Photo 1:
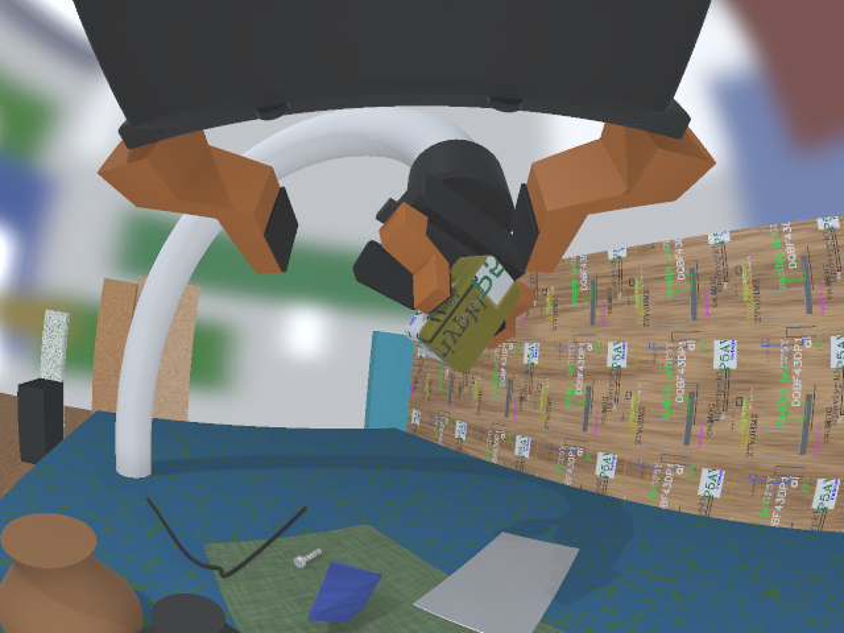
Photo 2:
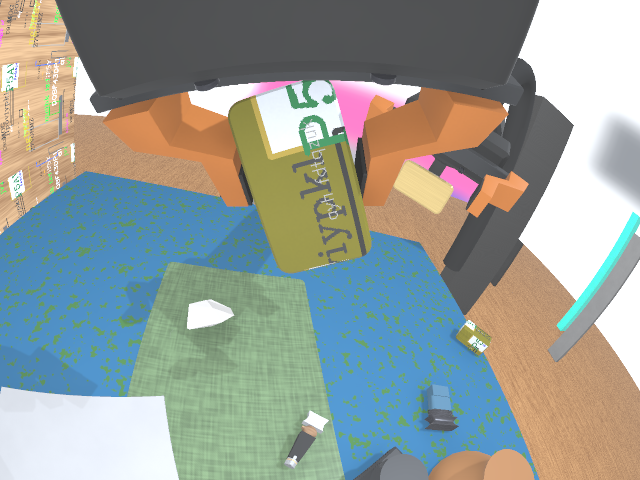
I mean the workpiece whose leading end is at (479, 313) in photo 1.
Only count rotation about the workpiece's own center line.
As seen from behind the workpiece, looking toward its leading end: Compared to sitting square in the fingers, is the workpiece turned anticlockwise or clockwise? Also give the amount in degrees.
anticlockwise, 15°
